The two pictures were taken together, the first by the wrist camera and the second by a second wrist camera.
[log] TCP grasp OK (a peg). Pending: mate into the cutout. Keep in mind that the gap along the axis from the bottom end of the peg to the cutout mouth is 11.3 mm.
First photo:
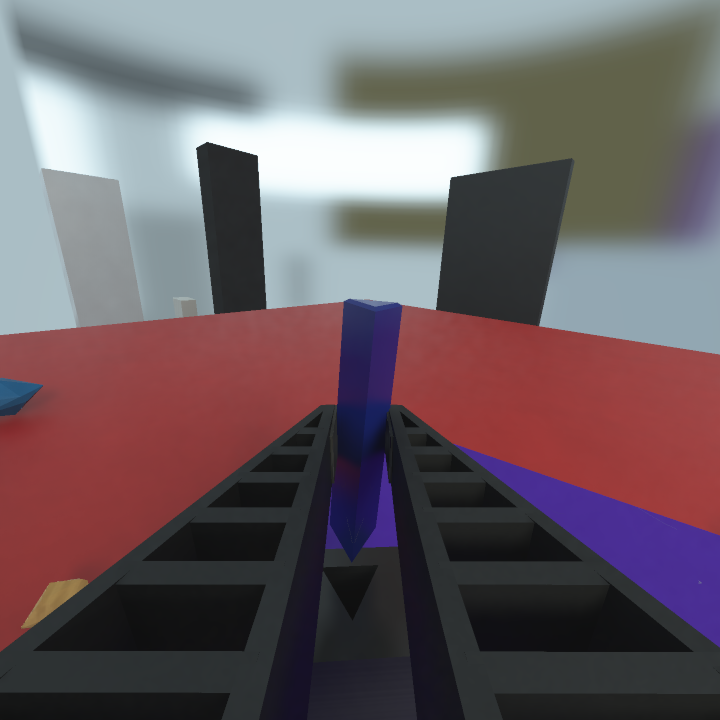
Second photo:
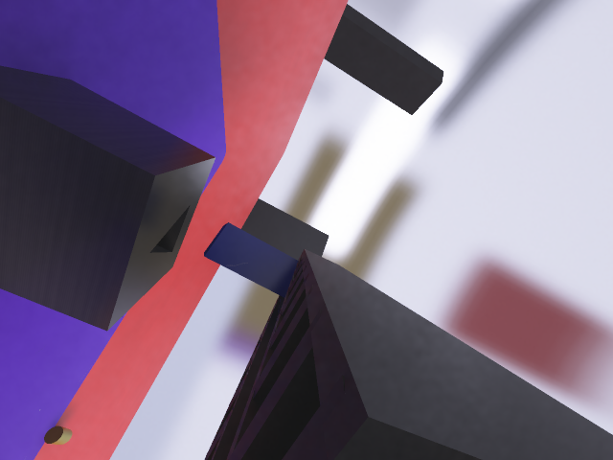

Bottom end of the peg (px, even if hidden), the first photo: (352, 539)
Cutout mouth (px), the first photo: (350, 582)
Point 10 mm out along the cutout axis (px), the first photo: (351, 560)
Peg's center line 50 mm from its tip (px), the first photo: (364, 409)
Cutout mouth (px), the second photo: (171, 236)
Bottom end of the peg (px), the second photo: (212, 244)
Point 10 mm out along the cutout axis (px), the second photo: (200, 249)
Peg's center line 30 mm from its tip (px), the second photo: (285, 282)
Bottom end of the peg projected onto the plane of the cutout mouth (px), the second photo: (181, 229)
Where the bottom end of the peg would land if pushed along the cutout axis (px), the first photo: (351, 563)
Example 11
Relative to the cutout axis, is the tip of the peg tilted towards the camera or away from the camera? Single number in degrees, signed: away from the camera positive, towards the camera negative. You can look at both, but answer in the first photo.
0
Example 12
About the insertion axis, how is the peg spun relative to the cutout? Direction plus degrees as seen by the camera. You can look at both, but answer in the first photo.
CW 4°
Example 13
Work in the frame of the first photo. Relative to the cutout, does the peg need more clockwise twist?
No.
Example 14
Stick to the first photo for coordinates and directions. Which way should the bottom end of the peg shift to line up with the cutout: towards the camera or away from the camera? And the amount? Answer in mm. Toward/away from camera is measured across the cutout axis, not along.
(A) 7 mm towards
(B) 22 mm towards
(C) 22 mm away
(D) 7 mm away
A
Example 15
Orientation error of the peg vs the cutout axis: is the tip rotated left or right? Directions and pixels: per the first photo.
Left
